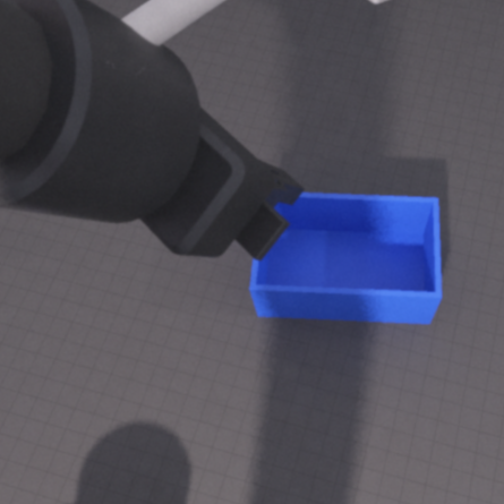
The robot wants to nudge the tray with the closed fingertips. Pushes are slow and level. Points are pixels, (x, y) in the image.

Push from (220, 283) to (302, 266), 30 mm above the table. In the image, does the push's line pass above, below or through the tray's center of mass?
Through it

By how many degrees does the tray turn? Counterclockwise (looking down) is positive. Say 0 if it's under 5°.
0
